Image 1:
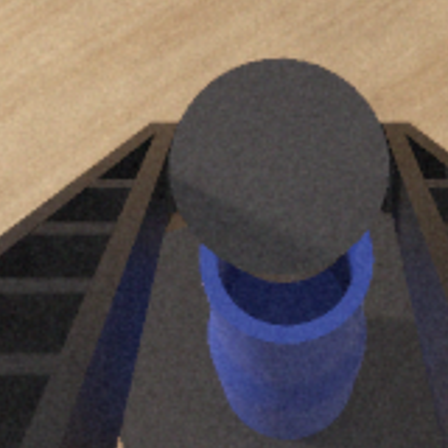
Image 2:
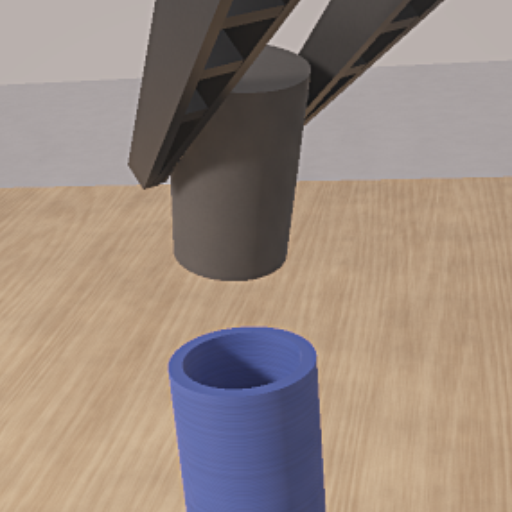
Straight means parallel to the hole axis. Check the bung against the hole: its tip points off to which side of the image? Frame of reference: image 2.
Left

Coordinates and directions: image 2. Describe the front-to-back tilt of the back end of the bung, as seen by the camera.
Leaning toward the camera

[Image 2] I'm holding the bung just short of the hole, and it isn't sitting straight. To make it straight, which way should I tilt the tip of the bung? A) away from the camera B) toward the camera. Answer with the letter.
B
